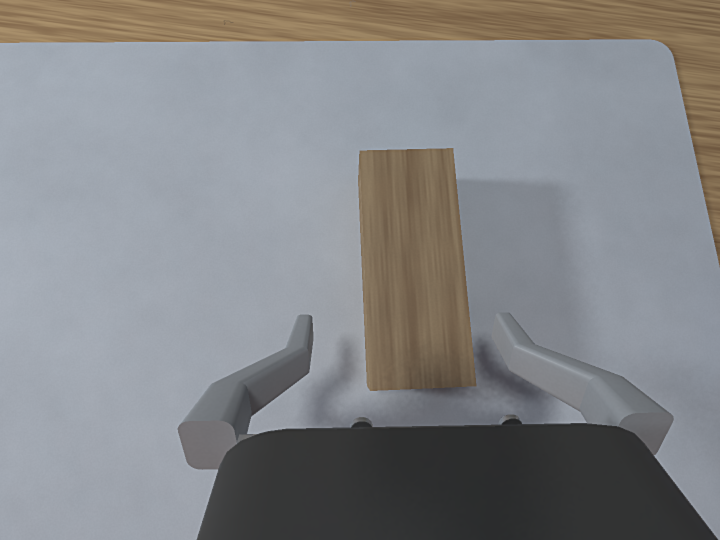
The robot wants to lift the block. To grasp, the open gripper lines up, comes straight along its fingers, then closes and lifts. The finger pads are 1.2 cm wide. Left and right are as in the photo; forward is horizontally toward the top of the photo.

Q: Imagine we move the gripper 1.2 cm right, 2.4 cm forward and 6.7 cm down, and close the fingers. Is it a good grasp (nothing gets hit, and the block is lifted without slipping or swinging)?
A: Yes
